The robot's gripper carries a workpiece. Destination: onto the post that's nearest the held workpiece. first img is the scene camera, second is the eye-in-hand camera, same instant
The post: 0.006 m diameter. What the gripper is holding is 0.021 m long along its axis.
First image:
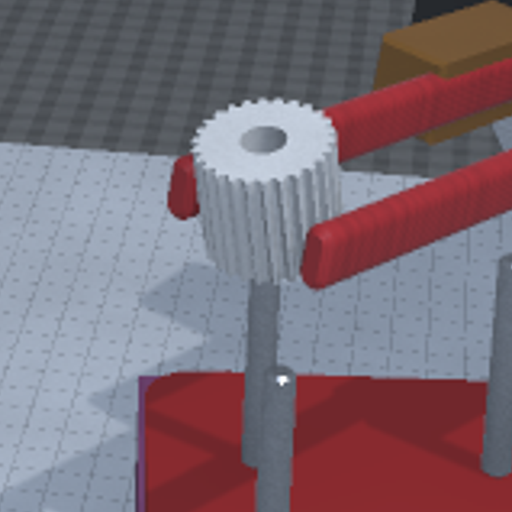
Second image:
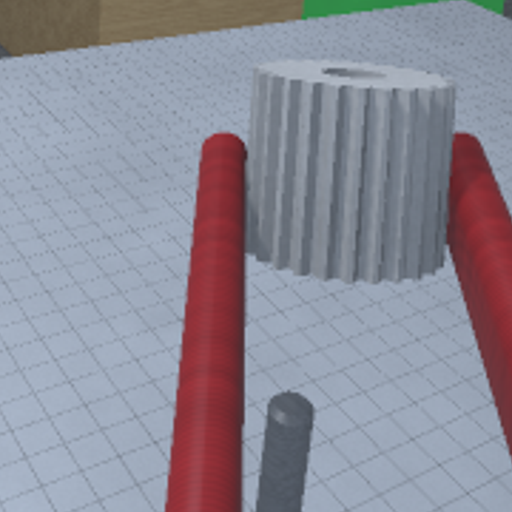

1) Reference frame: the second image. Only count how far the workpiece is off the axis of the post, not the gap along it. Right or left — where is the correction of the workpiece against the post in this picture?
Left

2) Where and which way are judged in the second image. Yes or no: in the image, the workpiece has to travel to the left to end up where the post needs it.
Yes

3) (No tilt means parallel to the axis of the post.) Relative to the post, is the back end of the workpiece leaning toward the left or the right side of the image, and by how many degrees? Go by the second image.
Toward the left side, 3.5 degrees

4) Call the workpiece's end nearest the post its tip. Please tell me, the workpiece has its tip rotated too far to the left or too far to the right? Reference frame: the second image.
Too far to the right.

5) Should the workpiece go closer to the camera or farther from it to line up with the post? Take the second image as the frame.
Farther

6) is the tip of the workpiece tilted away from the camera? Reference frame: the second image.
no
